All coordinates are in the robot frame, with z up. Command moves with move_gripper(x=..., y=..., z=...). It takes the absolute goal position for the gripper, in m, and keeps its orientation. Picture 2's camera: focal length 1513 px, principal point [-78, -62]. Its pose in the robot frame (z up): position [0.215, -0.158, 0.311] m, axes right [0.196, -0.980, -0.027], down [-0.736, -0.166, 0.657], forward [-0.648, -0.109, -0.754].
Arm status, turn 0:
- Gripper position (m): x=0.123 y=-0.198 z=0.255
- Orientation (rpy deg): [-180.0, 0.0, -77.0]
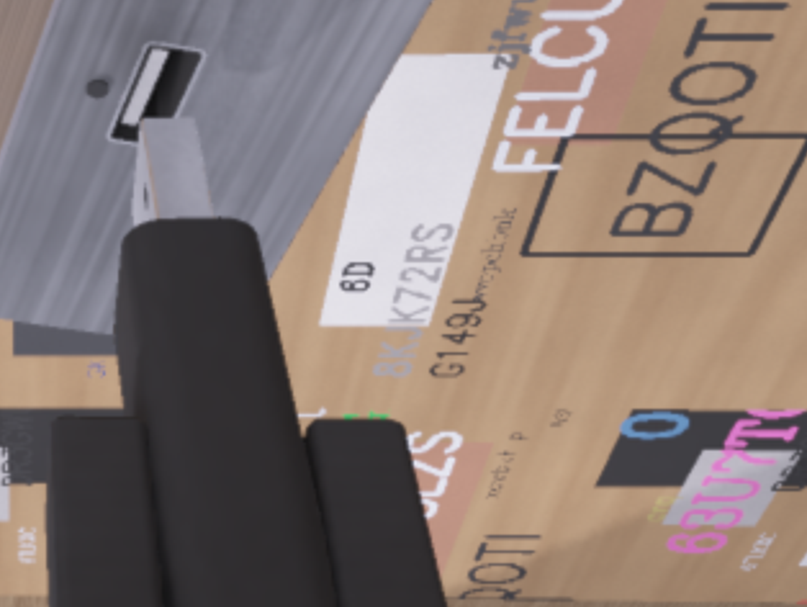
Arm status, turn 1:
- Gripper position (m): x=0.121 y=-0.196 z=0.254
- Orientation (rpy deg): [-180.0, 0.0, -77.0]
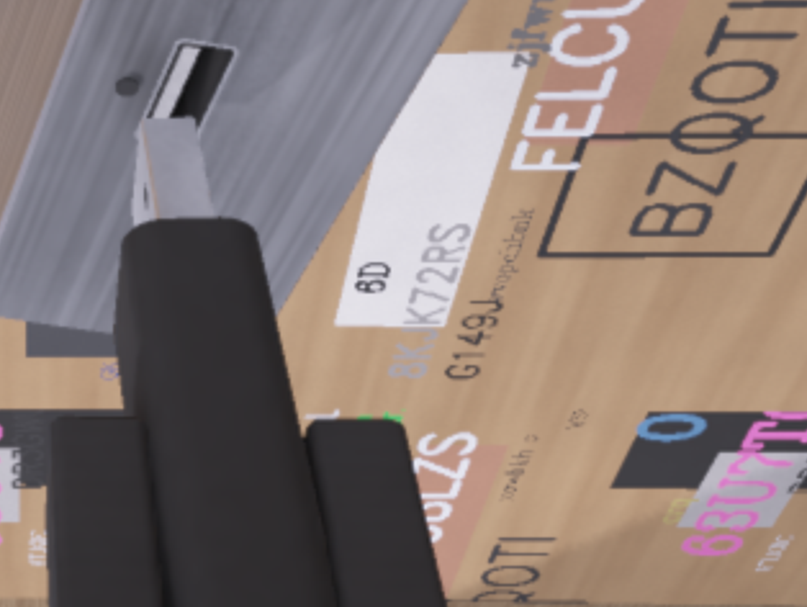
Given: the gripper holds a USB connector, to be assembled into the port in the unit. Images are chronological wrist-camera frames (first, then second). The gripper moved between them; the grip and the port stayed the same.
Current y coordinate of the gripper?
-0.196 m
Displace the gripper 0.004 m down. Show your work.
Now at x=0.121 y=-0.196 z=0.254
Move by x=0.000 y=0.000 z=-0.004
x: 0.121 + 0.000 = 0.121
y: -0.196 + 0.000 = -0.196
z: 0.254 - 0.004 = 0.250
Answer: move_gripper(x=0.121, y=-0.196, z=0.250)
